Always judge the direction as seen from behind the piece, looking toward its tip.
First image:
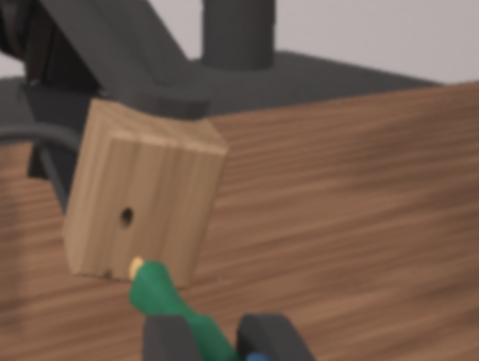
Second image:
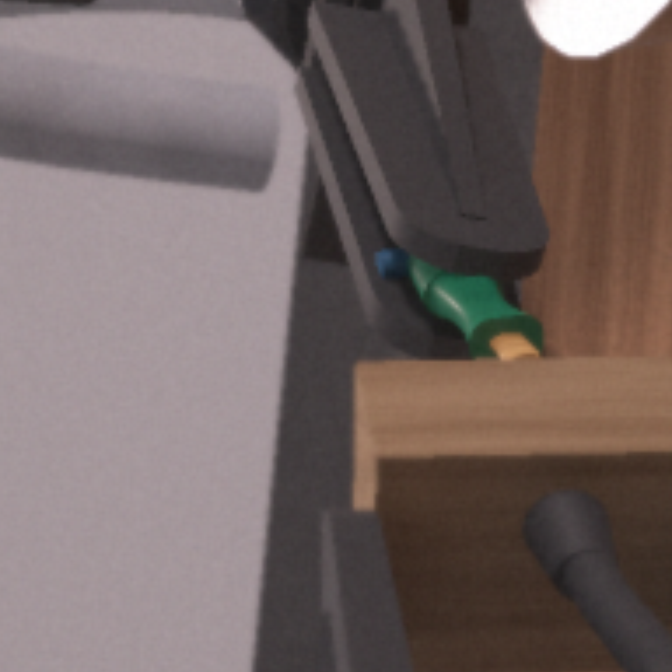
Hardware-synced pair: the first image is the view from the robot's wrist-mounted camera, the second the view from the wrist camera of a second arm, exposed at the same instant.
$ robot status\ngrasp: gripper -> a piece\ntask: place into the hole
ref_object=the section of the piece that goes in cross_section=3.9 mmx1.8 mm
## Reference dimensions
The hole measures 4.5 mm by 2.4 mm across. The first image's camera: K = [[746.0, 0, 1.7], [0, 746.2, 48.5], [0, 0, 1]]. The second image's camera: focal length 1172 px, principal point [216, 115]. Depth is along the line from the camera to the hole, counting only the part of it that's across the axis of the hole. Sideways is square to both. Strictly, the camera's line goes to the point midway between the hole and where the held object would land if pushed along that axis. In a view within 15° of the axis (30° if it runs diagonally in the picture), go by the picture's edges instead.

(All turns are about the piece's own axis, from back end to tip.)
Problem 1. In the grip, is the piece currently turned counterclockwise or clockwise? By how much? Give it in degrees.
15.0° clockwise
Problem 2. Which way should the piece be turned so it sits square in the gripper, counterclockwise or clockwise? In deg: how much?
15.0° counterclockwise
